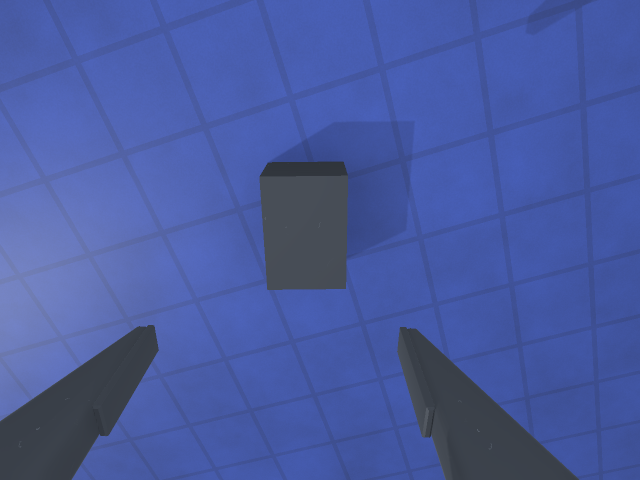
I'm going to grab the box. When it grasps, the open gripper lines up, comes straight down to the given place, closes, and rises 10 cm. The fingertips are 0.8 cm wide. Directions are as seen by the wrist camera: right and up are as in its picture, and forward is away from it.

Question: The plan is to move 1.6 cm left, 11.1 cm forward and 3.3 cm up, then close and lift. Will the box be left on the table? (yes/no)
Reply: yes
